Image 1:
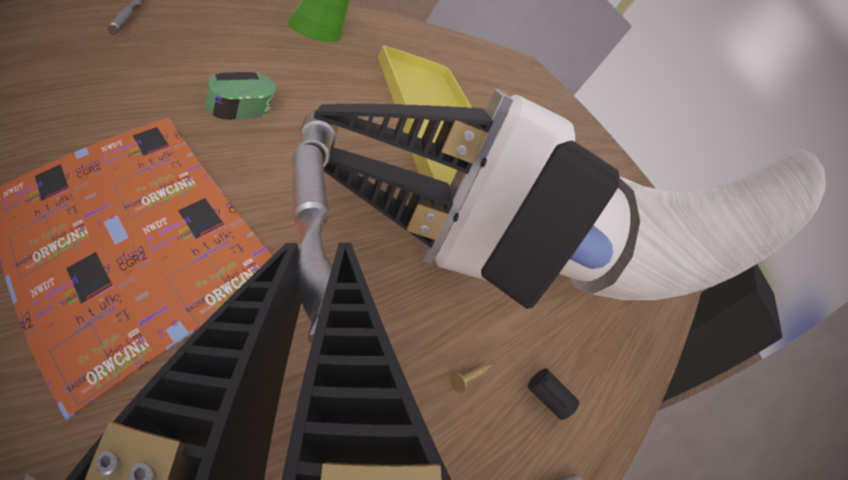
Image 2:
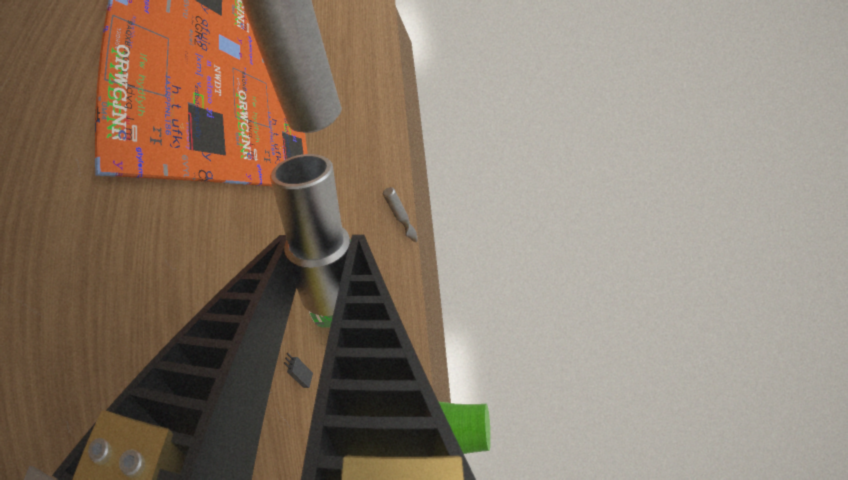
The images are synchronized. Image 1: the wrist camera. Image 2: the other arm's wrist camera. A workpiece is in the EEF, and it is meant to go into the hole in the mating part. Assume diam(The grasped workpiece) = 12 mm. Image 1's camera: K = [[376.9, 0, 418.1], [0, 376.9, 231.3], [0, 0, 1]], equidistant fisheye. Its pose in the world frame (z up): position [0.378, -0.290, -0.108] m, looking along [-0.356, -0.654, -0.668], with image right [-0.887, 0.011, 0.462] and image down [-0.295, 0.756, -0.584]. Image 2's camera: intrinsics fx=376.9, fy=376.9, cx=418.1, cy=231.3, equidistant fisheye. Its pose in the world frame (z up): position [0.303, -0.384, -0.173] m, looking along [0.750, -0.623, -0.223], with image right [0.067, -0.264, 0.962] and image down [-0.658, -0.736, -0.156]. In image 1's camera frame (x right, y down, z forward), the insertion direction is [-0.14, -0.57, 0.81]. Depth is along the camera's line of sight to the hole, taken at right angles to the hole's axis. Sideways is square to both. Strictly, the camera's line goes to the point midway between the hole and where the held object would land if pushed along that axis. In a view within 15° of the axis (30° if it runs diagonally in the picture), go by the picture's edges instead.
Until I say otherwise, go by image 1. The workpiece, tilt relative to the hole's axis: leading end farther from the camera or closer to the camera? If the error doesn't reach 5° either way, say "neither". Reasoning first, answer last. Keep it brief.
Leading end at (307, 155)
50 mm back along its center line: (313, 246)
If it were straight, that would be at (287, 225)
The difference has a component of 16.2 px farther from the camera
At about 2.74 px/mm, that's 16.2 / 2.74 = 5.9 mm
Its back end leans asin(5.9 / 50) = 7° that way, so its leading end points closer to the camera
So: Closer

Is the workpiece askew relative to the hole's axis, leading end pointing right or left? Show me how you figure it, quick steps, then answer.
Leading end at (307, 155)
50 mm back along its center line: (313, 246)
If it were straight, that would be at (287, 225)
The difference has a component of 31.3 px right
At about 3.34 px/mm, that's 31.3 / 3.34 = 9.4 mm
Its back end leans asin(9.4 / 50) = 11° that way, so its leading end points left
So: Left

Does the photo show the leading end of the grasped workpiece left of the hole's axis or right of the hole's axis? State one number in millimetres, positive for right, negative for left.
-2.1

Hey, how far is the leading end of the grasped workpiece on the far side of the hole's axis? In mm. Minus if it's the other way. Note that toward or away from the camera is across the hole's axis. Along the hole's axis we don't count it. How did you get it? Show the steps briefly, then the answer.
Image 1: leading end at (307, 155), hole at (312, 156)
Image 2: leading end at (316, 119), hole at (300, 169)
Let g be the gap along the axis, d the offset away from image 1's camera, and s the offset to the right in image 1
s ≈ -2.1 mm
In image 1 it looks 0.3 mm out along the axis: 0.41 g + 0.91 d + 0.01 s = 0.3
In image 2 it looks 10.0 mm out along the axis: 0.87 g + 0.18 d - 0.47 s = 10.0
Solving: g = 11.3 mm, d = -4.8 mm
So: -4.8

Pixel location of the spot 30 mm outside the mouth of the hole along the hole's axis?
(303, 189)

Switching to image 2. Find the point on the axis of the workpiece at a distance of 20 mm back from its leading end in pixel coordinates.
(288, 37)

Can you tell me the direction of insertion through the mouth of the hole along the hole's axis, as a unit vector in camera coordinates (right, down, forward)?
[-0.01, 0.75, 0.66]

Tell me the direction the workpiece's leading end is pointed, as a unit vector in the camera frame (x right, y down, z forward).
[0.11, 0.61, 0.78]

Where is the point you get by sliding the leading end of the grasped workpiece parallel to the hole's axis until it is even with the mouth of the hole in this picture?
(322, 164)

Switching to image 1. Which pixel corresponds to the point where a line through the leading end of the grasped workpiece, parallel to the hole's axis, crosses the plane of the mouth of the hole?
(310, 145)
